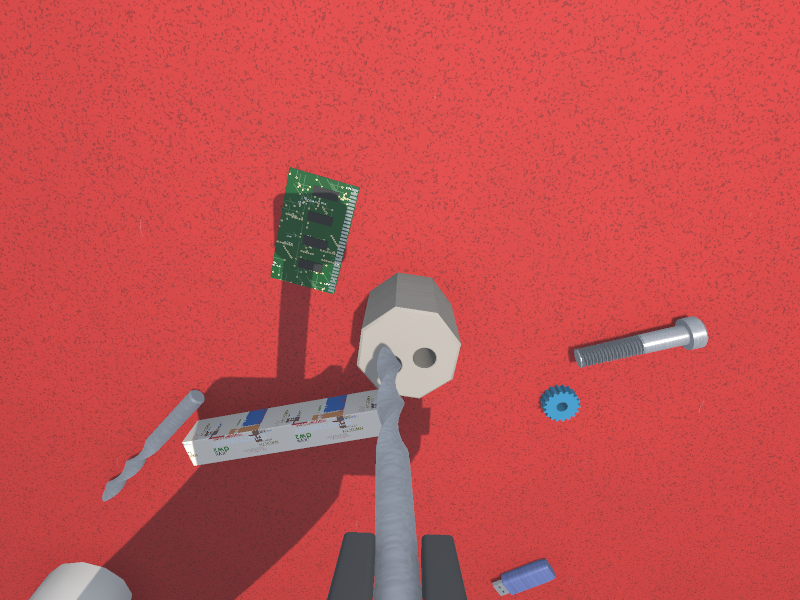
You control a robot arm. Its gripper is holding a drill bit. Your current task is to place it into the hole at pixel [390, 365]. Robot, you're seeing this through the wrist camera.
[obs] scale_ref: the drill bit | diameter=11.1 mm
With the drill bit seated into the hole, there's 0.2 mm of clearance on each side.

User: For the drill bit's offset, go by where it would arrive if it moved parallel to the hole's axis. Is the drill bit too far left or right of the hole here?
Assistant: left
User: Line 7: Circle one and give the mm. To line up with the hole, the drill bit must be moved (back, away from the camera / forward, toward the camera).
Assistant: Back, away from the camera, 10.1 mm
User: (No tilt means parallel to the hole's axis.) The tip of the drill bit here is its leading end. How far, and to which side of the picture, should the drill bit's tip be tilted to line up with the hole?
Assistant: 3° to the right
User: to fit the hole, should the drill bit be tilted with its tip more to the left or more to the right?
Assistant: right
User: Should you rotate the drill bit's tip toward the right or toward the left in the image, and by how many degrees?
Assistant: Toward the right, 3°
